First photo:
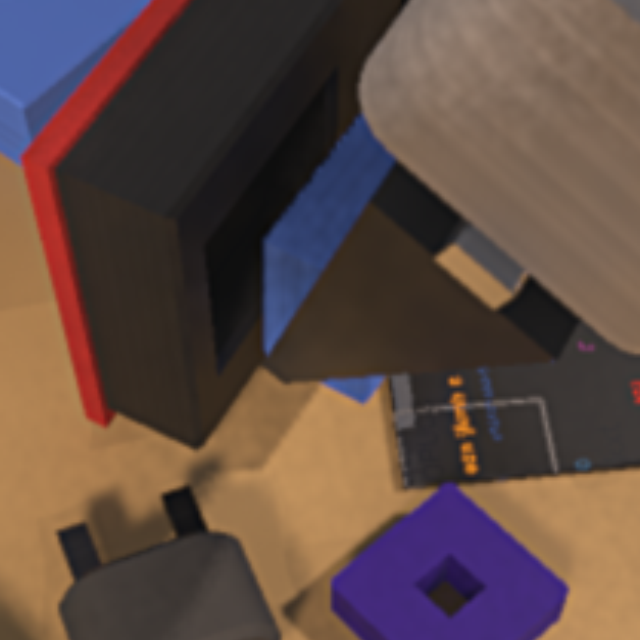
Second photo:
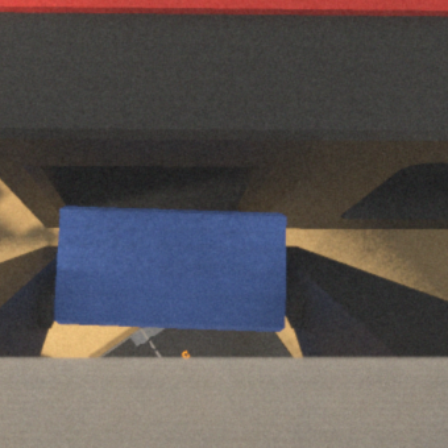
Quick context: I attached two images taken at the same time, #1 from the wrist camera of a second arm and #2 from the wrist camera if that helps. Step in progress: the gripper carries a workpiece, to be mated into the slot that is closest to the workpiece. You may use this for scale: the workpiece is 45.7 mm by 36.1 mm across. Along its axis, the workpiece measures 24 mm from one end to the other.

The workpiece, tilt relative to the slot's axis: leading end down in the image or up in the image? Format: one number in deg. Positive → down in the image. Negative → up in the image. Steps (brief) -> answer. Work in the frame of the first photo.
Leading end at (323,217)
10 mm back along its center line: (367,239)
If it were straight, that would be at (368,236)
The difference has a component of 2.8 px down in the image
At about 5.27 px/mm, that's 2.8 / 5.27 = 0.5 mm
Its back end leans asin(0.5 / 10) = 3° that way, so its leading end points up in the image
So: -3

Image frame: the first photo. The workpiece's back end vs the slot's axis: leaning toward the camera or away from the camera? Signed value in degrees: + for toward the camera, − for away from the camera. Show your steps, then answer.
If it were straight, the workpiece would be seen about 72° from end-on
It's seen about 73° from end-on
Its back end leans 73 - 72 = 1° away from the camera, so its leading end points toward the camera
So: -1

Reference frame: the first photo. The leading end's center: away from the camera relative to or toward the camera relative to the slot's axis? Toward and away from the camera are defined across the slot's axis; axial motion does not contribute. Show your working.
The first photo: leading end at (323,217), slot at (276,225)
The second photo: leading end at (173,225), slot at (150,194)
Let g be the gap along the axis, d the offset away from the first photo's camera, and s the offset downward in the first photo
s ≈ -4.9 mm
In the first photo it looks 8.0 mm out along the axis: 0.94 g + 0.34 d = 8.0
In the second photo it looks 5.4 mm across the axis (right is positive): 0.62 d - 0.79 s = 5.4
Solving: g = 7.6 mm, d = 2.5 mm
So: away

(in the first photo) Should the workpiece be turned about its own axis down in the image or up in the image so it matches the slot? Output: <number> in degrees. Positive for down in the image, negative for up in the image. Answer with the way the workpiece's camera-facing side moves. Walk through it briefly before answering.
Across its leading end, its midline runs from (264,296) to (379,143)
Matched to the slot, that would run from (264,295) to (379,144)
So it's rolled about 1° down in the image
So: -1

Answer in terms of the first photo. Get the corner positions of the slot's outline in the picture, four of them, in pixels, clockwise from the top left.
(333,77), (332,207), (221,365), (210,245)

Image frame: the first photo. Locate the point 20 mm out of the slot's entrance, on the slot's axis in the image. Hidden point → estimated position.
(366,263)

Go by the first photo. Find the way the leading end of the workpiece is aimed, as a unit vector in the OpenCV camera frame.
[-0.86, -0.47, 0.21]

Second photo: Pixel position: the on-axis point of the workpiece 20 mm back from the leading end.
(170,310)

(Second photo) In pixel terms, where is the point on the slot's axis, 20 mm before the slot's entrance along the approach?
(149,278)

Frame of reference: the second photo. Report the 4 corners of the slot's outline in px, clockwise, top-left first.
(34,168), (260,170), (237,214), (66,213)

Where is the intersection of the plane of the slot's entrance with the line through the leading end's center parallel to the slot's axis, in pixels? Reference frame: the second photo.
(173,193)

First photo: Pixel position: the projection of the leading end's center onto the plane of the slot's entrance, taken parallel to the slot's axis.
(289,203)

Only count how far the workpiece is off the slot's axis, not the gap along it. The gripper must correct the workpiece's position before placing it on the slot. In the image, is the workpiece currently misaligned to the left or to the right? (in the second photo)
To the right

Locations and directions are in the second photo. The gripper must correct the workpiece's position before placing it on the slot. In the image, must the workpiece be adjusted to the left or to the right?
To the left
